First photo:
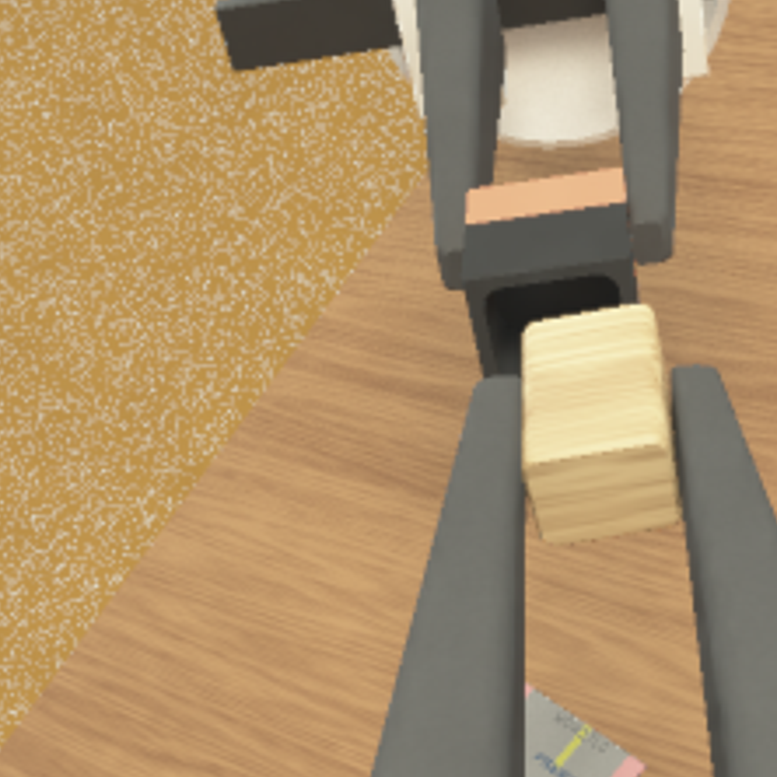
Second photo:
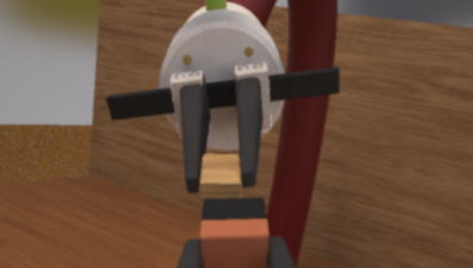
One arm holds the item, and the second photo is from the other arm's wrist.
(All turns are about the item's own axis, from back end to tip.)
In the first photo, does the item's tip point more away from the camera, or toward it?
Away
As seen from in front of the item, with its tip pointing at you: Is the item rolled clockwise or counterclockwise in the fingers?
Clockwise
